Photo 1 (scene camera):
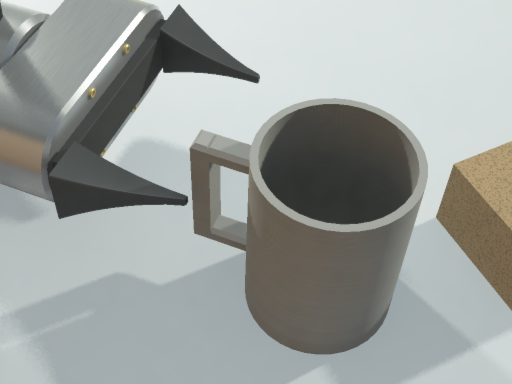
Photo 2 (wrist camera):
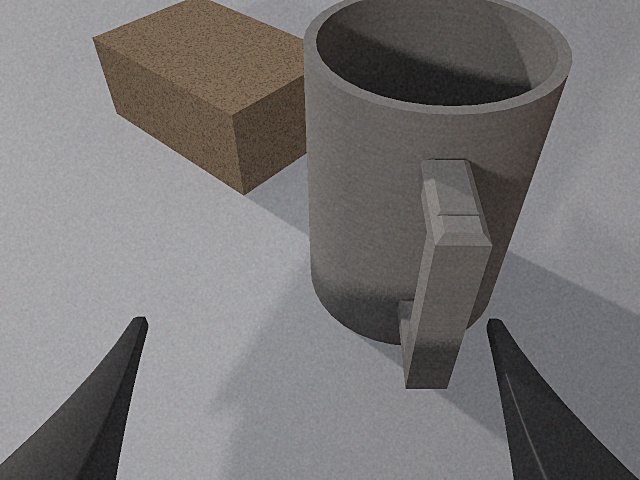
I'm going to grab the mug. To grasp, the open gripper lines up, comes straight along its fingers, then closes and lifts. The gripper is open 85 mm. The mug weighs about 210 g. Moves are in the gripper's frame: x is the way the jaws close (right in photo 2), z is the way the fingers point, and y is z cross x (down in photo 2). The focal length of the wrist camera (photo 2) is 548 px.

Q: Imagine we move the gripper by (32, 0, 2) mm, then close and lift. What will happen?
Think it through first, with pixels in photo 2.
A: Open fingertips: (275, 313) and (614, 315)
Their height above the table: 52 mm
Way in: clear.
The fingers overlap it by 3 mm from their tips.
Width at the pads: 11 mm
Once gripped, the pads press on it head-on.
Weight: about 210 g
Center of mass: (414, 202)
The pads can hold that.
Answer: It's held firmly, and lifts cleanly.
